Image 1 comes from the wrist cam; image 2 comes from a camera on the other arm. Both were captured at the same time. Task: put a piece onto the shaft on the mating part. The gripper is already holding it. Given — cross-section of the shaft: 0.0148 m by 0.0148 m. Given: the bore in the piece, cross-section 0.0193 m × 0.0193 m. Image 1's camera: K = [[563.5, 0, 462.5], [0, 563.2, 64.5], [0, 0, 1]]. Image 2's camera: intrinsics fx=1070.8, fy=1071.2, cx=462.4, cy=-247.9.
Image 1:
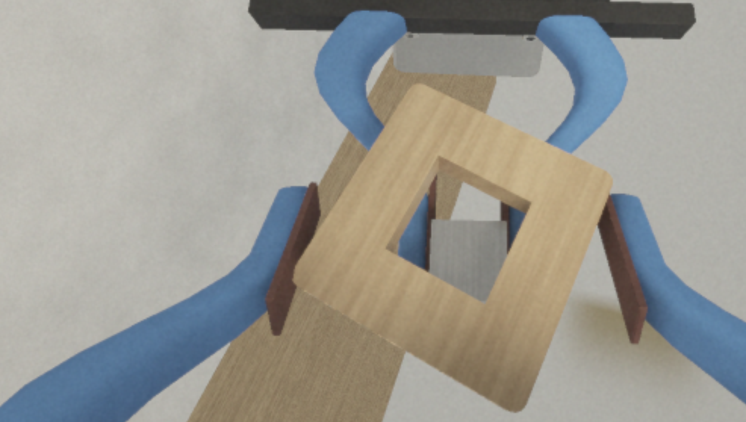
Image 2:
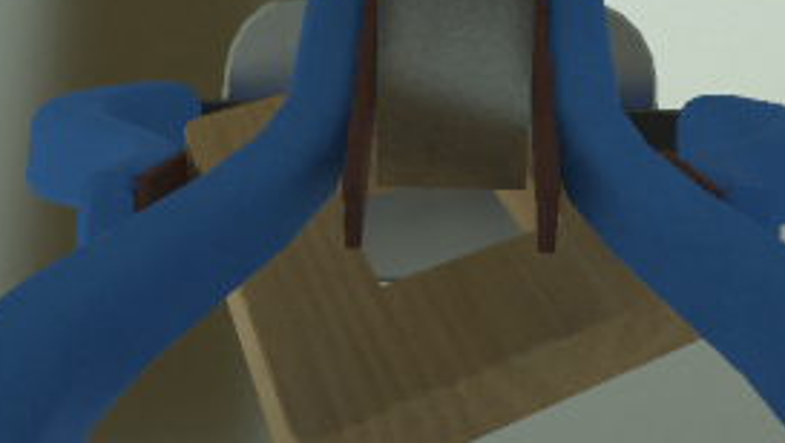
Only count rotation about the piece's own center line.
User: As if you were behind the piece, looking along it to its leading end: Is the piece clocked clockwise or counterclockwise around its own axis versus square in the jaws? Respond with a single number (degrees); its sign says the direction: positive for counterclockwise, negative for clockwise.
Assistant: -26

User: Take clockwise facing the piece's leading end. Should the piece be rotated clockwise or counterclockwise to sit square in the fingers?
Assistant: Clockwise

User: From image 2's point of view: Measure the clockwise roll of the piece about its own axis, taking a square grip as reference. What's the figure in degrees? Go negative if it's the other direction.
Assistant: -26

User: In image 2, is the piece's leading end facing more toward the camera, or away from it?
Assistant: Toward
